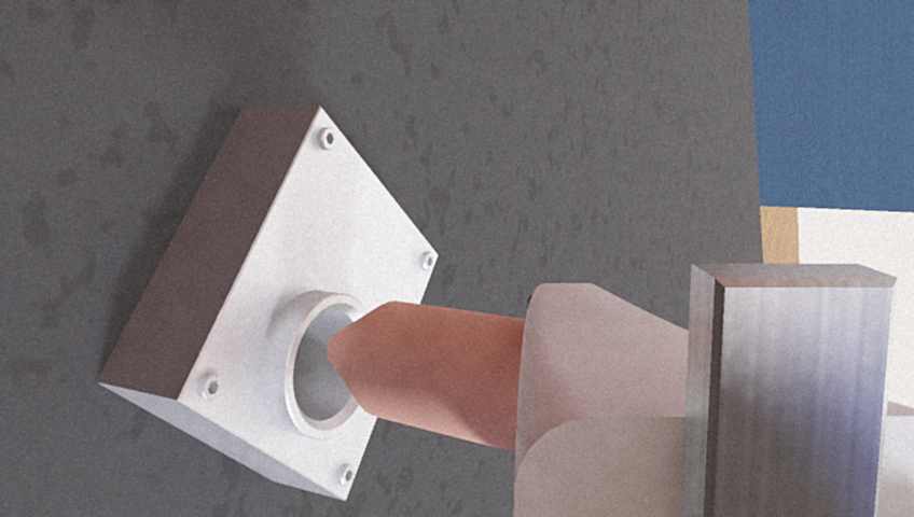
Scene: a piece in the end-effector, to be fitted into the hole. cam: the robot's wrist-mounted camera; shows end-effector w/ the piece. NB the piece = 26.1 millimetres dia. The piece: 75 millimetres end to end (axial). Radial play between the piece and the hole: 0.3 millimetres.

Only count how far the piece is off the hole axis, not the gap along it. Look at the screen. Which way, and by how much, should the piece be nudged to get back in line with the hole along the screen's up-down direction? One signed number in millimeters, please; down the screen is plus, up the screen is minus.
+4.3 mm
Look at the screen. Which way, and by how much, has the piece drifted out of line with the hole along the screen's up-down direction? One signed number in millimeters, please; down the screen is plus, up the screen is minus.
-4.3 mm
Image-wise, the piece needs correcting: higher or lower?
Lower
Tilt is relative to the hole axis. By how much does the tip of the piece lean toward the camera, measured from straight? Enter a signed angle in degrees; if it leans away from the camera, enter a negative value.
-6°
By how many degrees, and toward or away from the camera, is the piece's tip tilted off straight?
6 degrees, away from the camera.
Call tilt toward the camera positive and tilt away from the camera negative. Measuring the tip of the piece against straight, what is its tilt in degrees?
-6°
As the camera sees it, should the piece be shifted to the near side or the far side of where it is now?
the far side
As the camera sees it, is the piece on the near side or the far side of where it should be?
the near side
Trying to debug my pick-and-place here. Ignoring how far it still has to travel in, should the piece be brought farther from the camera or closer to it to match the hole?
Farther
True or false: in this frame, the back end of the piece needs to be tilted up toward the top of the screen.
True
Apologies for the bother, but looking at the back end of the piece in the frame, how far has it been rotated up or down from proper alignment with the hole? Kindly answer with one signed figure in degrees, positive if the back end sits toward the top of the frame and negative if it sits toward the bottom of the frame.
-2°
